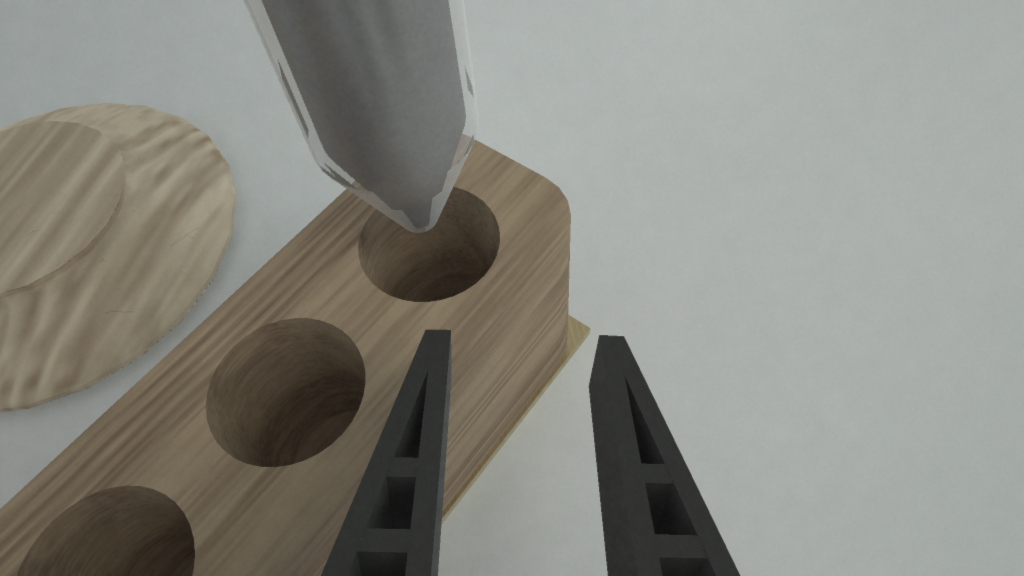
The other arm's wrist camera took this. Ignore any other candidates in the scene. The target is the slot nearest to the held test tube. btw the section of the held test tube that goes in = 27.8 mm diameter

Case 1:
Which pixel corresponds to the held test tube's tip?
[419, 218]
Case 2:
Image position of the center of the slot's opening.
[429, 240]
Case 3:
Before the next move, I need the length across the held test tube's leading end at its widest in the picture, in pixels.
36
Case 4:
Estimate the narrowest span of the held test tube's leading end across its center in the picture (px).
28
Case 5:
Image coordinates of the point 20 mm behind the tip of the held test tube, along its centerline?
[399, 146]
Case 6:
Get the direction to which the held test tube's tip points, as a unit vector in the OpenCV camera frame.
[0.06, 0.52, 0.85]
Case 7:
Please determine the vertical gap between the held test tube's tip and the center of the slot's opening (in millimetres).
5.8
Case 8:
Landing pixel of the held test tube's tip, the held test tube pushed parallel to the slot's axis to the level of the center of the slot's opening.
[424, 235]
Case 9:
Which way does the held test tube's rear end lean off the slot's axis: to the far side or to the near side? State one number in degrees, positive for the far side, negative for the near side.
0
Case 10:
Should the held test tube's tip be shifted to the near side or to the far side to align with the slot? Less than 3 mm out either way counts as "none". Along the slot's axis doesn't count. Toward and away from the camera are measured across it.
none
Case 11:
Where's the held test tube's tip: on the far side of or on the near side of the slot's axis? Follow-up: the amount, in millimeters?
1.3 mm to the far side
